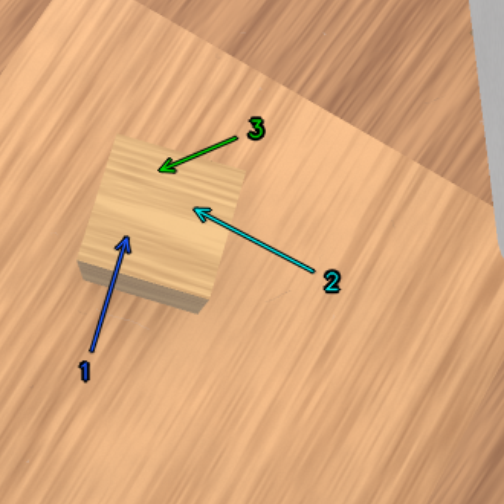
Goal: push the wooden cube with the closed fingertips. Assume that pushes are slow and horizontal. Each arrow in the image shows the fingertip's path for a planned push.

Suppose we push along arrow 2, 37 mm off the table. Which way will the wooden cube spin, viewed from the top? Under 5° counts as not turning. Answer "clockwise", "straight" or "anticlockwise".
anticlockwise
